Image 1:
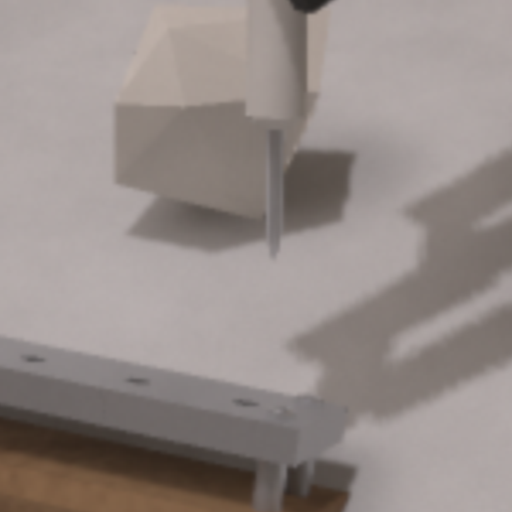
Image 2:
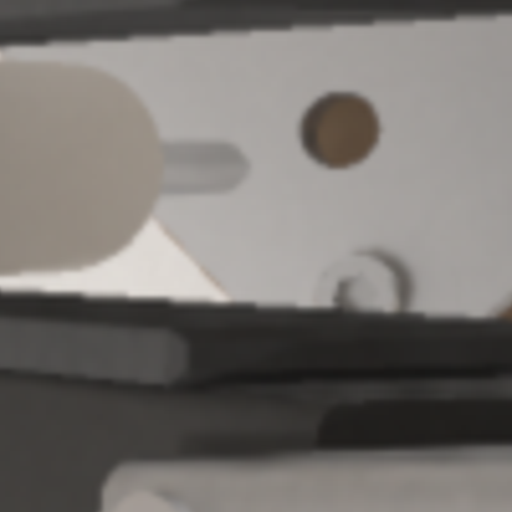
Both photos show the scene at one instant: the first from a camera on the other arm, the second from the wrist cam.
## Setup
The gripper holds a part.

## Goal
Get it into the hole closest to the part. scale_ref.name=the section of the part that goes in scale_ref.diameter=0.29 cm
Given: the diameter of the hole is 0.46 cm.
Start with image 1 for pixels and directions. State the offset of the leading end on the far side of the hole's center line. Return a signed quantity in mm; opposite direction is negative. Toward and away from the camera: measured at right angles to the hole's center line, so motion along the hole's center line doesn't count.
-3.0
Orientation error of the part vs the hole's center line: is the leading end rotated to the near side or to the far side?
Far side
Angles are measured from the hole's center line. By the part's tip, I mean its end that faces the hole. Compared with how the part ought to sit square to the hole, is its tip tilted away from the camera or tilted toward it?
Away from the camera
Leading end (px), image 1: [273, 260]
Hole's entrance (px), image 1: [246, 403]
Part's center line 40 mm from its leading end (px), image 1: [277, 19]
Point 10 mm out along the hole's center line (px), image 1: [254, 345]
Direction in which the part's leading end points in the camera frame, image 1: [-0.03, 0.98, 0.20]
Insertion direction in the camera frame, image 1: [-0.15, 0.99, 0.08]
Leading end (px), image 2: [248, 167]
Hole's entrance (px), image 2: [339, 130]
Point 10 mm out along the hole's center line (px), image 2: [309, 121]
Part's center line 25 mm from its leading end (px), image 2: [56, 168]
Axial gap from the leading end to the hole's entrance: 25.2 mm
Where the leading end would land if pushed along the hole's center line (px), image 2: [331, 183]
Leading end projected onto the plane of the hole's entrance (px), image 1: [252, 407]
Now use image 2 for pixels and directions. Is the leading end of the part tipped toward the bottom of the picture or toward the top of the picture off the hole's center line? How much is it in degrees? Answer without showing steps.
Up, 2°
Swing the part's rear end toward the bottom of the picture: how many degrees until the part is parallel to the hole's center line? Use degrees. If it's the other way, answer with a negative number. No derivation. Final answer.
-2
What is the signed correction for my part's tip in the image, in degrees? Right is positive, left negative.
-9°
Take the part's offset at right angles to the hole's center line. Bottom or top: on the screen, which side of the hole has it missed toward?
bottom
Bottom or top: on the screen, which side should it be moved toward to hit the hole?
top
